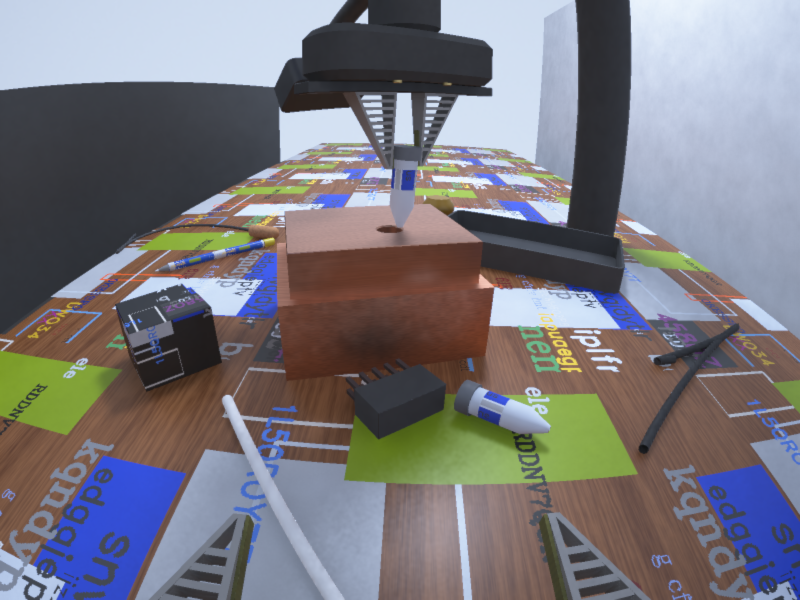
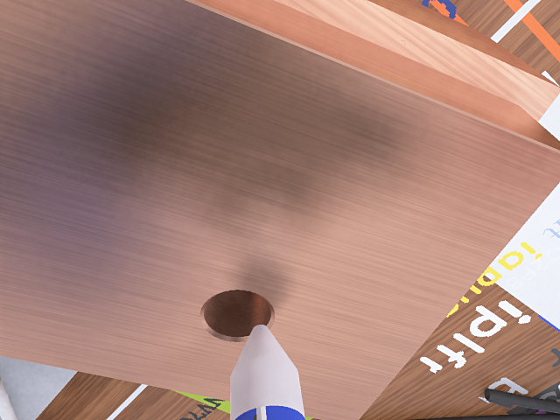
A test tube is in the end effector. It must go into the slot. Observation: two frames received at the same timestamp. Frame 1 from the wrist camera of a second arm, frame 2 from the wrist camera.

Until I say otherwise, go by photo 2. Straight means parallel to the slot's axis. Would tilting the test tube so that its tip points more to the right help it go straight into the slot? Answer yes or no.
yes

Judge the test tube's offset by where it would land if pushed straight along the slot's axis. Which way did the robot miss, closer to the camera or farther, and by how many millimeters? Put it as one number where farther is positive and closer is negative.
+2.9 mm

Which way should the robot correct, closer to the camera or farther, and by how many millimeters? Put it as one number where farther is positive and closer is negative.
-2.9 mm

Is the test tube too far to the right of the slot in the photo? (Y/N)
Y

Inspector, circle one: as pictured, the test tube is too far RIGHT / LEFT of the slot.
Right

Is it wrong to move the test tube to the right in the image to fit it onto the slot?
Yes
